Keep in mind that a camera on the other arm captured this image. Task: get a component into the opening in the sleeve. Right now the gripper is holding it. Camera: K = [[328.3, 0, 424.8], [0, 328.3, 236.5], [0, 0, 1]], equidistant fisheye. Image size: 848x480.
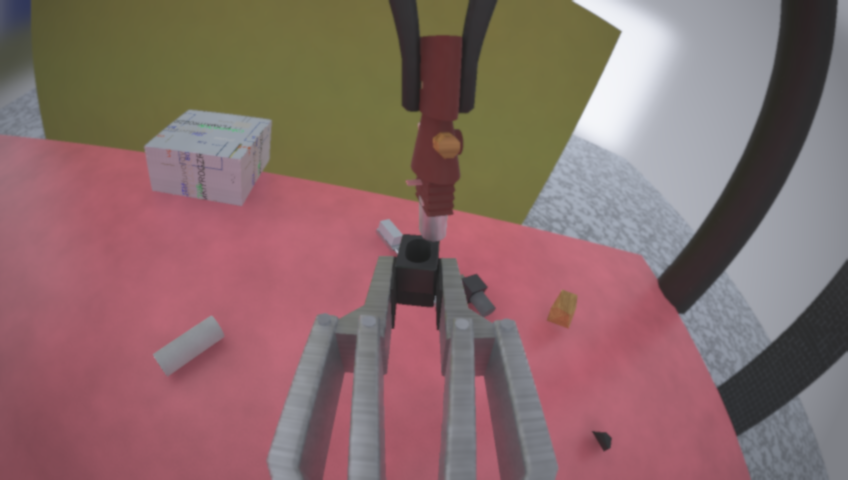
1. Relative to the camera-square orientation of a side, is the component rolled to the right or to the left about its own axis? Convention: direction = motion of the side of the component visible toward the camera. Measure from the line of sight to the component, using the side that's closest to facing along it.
Right
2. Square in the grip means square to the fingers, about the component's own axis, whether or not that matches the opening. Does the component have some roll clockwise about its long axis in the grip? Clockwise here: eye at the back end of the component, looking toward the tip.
No
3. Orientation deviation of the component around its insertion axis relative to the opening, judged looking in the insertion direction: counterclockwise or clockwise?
counterclockwise
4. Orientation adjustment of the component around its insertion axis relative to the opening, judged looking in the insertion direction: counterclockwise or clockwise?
clockwise
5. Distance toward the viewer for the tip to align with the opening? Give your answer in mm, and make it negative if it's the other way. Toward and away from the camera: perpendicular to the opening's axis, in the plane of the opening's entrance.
4.8
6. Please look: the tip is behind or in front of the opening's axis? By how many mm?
Behind, 4.8 mm
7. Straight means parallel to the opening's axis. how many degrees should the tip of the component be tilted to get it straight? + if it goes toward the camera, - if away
-7°
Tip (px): (432, 232)
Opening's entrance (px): (418, 250)
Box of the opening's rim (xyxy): [404, 238, 431, 263]
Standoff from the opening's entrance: 6.0 mm
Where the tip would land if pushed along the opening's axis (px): (431, 243)
